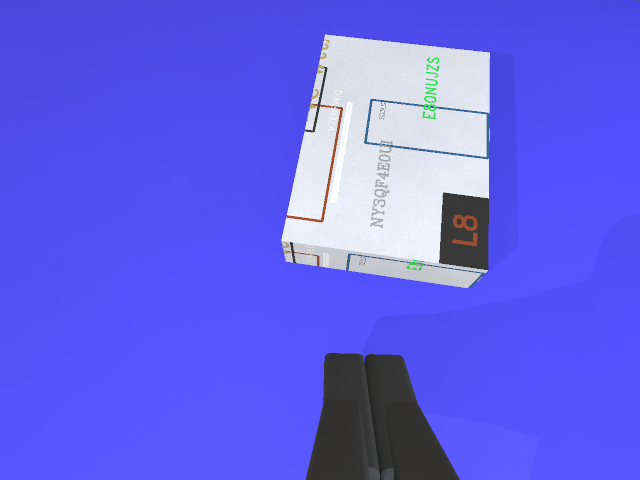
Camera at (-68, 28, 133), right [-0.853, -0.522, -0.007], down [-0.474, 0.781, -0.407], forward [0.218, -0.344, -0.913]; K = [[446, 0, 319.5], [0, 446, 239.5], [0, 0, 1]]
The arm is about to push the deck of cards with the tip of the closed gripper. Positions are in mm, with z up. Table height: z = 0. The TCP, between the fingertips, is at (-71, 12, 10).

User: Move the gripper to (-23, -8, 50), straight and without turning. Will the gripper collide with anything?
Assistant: No

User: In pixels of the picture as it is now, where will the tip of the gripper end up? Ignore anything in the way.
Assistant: (230, 167)

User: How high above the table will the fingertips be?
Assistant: 50 mm

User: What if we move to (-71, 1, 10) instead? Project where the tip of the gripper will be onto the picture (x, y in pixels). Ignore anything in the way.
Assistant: (381, 352)

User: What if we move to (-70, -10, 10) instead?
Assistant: (398, 318)

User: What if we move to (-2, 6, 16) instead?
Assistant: (165, 236)
